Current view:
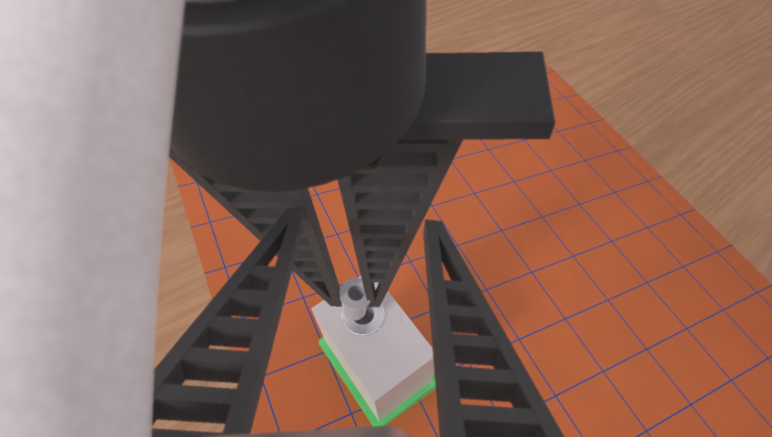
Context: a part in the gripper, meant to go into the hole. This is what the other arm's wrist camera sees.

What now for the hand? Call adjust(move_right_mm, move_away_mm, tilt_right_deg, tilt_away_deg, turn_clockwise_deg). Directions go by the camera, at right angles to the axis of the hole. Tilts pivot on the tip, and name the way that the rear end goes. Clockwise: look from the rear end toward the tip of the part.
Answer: adjust(3.3, 1.4, -6, 2, 0)
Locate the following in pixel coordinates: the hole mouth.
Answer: (363, 313)
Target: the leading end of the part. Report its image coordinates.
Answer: (354, 309)
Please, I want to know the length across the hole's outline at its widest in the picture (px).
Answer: 23 px
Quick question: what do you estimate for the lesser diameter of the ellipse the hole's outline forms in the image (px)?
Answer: 21 px
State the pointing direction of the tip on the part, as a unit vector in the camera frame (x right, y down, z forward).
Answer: [-0.08, 0.51, 0.86]
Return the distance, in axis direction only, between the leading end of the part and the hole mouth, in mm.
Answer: 10.9 mm
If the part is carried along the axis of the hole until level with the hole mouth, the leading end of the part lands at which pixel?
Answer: (356, 318)
